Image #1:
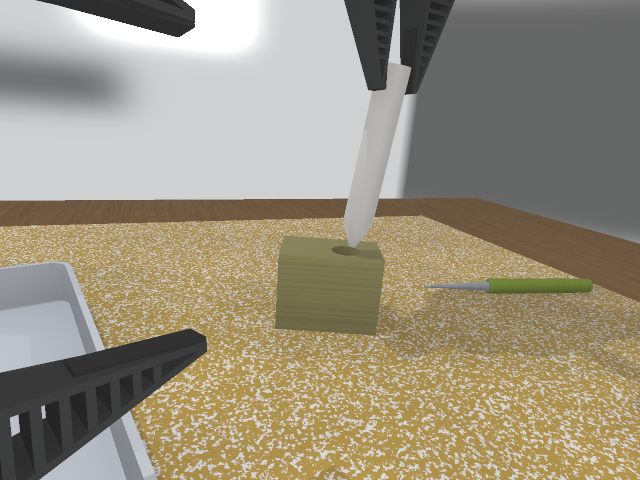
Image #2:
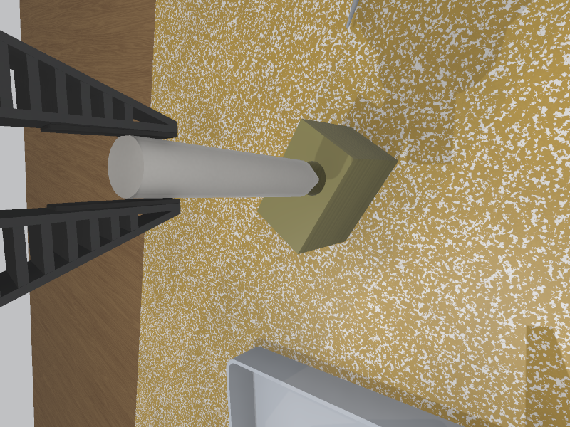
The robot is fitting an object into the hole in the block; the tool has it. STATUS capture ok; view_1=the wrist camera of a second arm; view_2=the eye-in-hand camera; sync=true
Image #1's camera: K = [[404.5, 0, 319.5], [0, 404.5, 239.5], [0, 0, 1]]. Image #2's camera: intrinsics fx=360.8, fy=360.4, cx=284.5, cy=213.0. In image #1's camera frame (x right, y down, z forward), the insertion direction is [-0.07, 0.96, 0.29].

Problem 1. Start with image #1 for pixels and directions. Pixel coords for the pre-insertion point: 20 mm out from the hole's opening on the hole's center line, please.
x=349, y=212
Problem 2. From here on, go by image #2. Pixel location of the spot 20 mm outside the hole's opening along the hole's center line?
x=280, y=179
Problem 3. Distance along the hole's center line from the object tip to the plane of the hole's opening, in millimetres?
4 mm
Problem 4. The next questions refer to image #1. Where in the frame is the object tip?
x=352, y=246
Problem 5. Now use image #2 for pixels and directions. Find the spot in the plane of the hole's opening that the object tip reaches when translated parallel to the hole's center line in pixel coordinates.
x=321, y=179
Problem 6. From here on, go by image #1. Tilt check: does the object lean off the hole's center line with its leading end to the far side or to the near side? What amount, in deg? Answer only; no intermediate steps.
3° to the far side
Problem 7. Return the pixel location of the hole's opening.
x=345, y=250
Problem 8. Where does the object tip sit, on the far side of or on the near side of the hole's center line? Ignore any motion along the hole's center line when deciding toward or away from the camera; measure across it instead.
near side
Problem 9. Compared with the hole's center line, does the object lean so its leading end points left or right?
left
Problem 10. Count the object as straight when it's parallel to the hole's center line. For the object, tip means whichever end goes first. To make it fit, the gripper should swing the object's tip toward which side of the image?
Right
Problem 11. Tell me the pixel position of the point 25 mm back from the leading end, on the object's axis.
x=363, y=198
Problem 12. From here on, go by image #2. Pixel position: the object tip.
x=315, y=179
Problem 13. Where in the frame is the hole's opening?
x=311, y=178
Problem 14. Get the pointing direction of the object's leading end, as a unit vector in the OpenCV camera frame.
[0.57, -0.04, 0.82]
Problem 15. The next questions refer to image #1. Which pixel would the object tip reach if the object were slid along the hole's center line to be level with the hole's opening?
x=351, y=253
